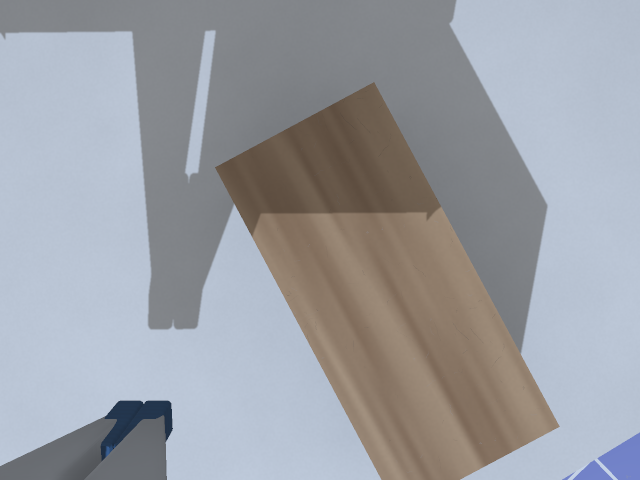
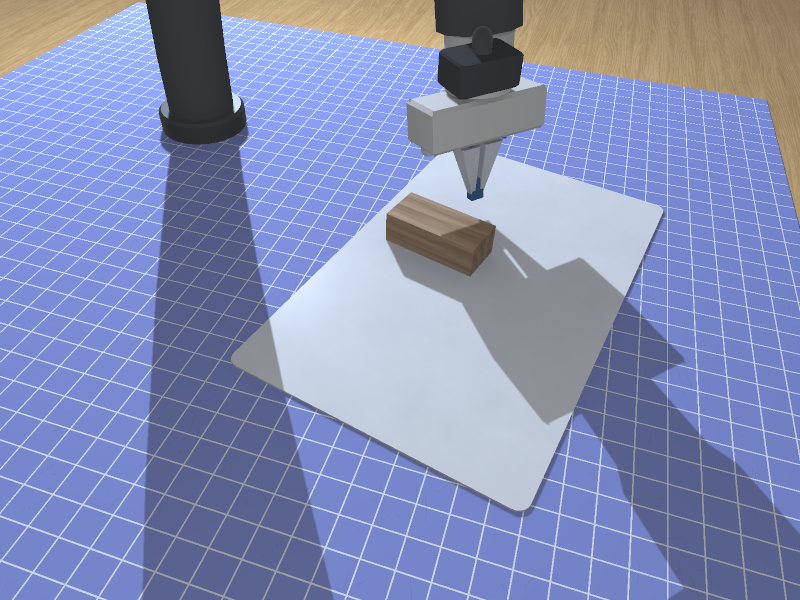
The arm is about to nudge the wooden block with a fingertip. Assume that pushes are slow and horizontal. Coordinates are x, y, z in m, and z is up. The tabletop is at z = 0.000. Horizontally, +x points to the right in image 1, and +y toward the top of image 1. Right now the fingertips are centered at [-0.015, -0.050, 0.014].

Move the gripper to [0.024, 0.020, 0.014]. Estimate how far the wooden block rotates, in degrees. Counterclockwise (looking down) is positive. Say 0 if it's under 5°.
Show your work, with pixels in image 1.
The push goes from [145, 415] to [304, 126].
In image 1, it goes mostly up.
The center of mass is at [379, 290].
The push's line passes left of the center of mass.
Pushing up, left of the center of mass, turns it clockwise.
Answer: -30
